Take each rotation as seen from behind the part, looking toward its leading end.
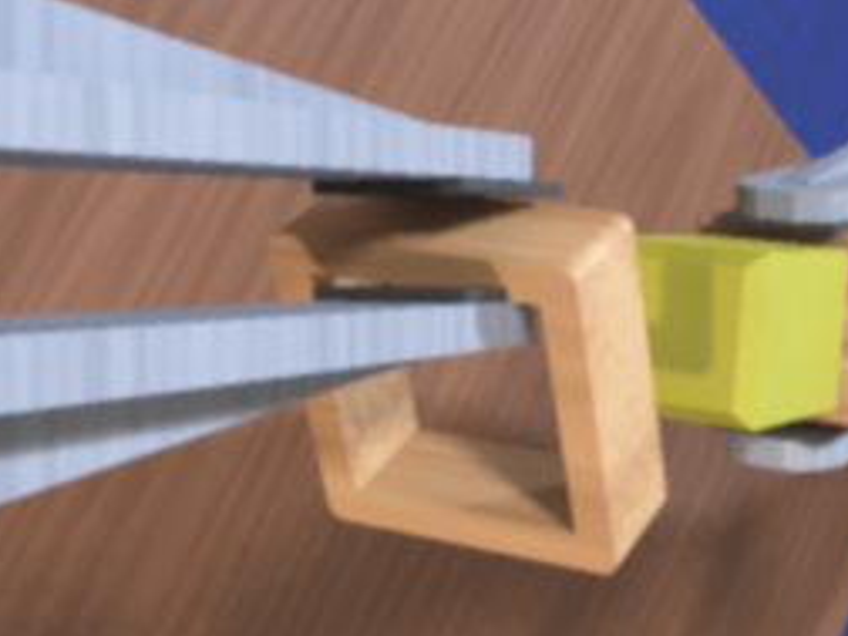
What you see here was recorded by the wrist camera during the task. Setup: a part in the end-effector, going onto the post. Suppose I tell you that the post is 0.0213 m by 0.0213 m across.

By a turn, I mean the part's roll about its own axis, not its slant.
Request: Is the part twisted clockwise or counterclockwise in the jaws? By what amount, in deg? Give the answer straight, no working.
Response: 7° clockwise
